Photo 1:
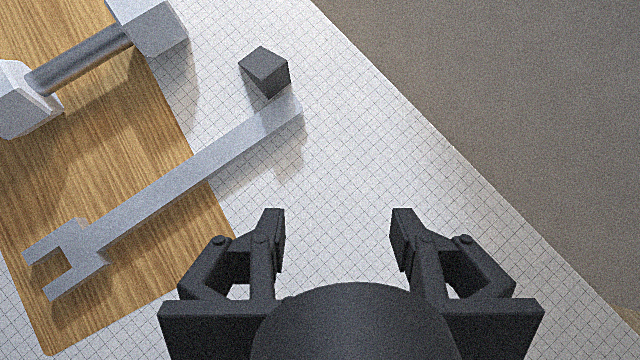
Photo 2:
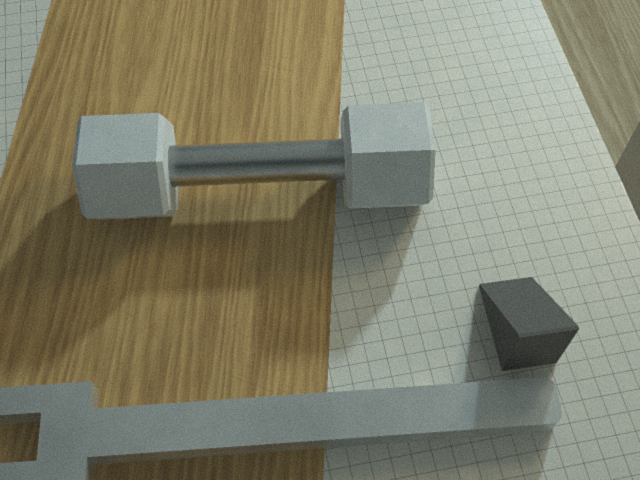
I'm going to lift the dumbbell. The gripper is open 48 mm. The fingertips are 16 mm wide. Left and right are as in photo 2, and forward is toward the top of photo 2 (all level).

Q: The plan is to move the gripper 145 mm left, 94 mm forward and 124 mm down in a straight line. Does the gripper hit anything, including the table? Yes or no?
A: No
